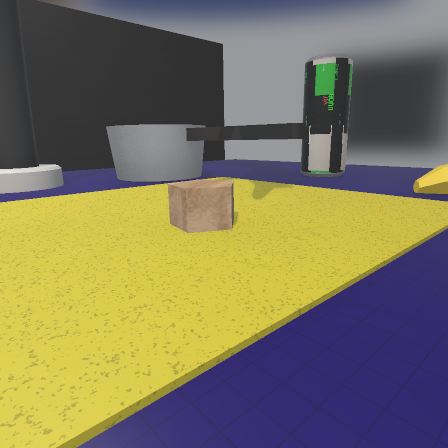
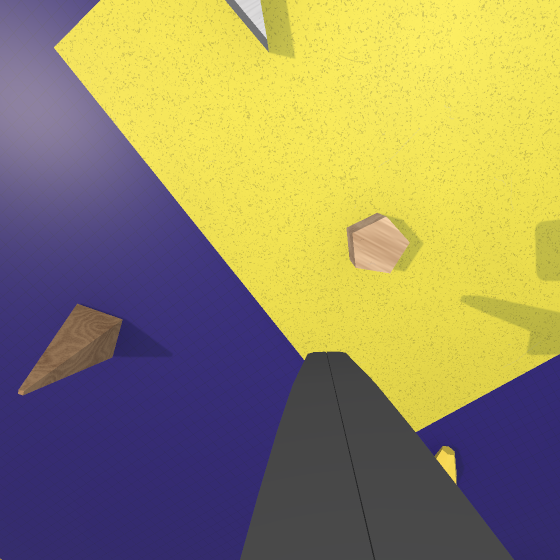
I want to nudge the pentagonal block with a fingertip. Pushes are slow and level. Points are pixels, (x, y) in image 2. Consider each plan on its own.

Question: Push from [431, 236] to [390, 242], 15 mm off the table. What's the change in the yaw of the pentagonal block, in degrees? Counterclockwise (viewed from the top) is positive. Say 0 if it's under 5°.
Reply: 0

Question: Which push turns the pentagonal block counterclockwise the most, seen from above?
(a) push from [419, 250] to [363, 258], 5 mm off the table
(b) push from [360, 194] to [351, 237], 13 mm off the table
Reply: (b)

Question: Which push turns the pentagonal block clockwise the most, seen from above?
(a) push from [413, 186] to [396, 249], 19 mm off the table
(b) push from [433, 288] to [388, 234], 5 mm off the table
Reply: (a)

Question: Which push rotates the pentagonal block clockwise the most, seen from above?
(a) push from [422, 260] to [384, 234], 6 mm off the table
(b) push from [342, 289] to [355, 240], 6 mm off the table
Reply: (b)
